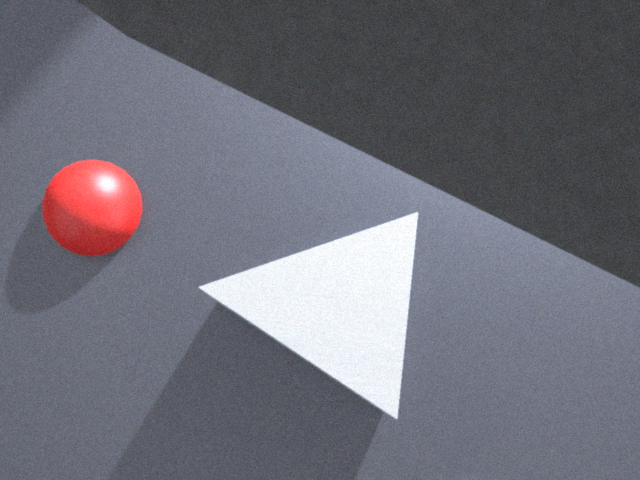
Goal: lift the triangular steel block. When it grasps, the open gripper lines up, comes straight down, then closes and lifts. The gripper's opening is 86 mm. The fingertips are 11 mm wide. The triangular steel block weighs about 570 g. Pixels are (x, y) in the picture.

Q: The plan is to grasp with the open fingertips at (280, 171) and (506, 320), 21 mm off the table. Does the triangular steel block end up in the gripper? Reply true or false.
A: false
